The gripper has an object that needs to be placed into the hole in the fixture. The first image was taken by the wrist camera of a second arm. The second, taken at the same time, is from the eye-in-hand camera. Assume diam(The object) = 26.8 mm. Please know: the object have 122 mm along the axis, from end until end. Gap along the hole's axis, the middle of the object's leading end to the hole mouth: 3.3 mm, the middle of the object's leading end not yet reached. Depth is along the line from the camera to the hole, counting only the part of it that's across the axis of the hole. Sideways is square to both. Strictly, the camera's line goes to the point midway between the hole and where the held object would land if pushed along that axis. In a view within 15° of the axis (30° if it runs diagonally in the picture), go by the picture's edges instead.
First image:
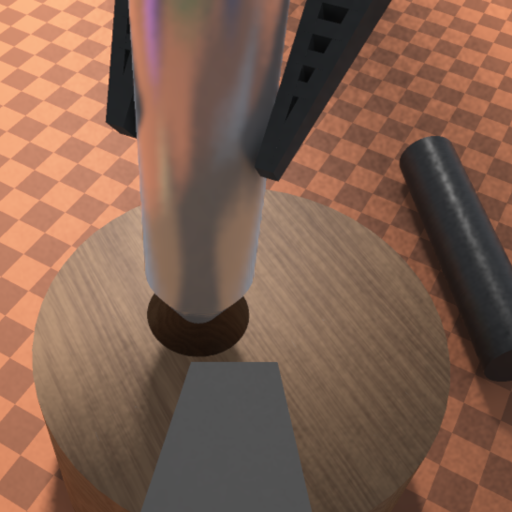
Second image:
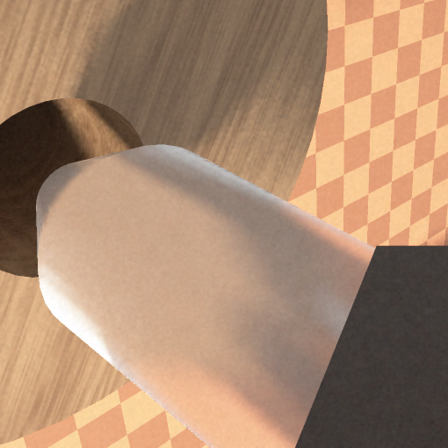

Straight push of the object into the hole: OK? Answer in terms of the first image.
Yes. It's lined up and straight, so push it straight in.
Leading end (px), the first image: (198, 306)
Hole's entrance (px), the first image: (198, 313)
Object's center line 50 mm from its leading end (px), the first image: (203, 163)
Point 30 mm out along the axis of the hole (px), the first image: (200, 238)
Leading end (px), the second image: (75, 198)
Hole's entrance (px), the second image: (62, 190)
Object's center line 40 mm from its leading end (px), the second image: (266, 325)
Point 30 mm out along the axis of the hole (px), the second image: (193, 277)
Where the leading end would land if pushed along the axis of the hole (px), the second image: (63, 190)
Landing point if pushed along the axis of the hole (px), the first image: (198, 313)
